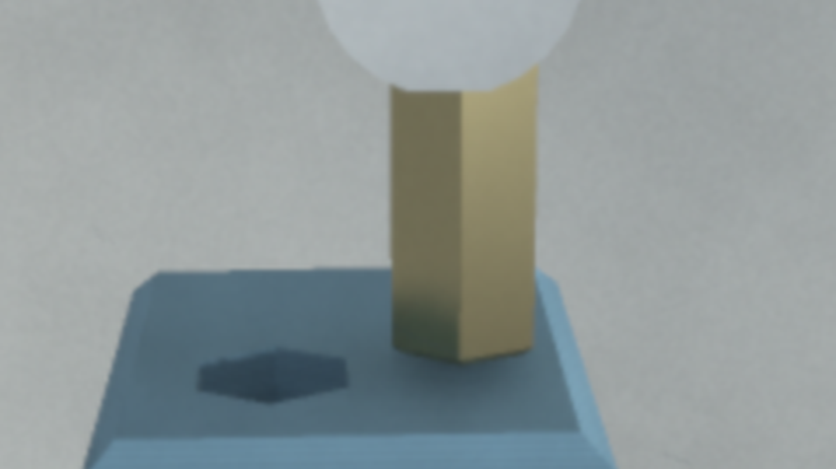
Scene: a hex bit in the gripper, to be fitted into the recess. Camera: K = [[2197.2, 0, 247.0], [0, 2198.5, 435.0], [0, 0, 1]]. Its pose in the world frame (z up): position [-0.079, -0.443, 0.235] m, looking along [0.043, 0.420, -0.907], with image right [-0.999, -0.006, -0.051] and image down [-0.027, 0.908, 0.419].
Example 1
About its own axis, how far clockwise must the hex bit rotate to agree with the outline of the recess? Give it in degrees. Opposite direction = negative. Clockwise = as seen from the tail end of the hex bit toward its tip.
-5
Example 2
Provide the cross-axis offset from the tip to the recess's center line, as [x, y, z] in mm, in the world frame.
[11.6, 0.5, 0.4]
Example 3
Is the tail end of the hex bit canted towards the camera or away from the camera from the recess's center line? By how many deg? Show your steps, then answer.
If it were straight, the hex bit would be seen about 71° from end-on
It's seen about 71° from end-on
Its tail end leans 71 - 71 = 0°
=> 0 degrees
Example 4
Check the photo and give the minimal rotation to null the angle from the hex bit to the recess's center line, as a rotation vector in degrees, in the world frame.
[0, 0, 0]
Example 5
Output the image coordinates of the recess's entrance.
(272, 374)
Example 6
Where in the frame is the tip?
(463, 343)
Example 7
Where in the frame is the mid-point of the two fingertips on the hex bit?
(454, 59)
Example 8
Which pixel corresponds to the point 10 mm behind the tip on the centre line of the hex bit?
(464, 180)
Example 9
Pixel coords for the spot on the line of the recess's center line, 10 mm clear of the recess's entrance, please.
(267, 214)
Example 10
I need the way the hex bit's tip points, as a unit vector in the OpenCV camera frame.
[0.03, 0.93, 0.36]
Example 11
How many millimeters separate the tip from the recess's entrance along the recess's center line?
1.7 mm
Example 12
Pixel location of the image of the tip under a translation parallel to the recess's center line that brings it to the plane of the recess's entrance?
(463, 369)
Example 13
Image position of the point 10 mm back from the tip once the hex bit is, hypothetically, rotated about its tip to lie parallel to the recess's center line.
(464, 180)
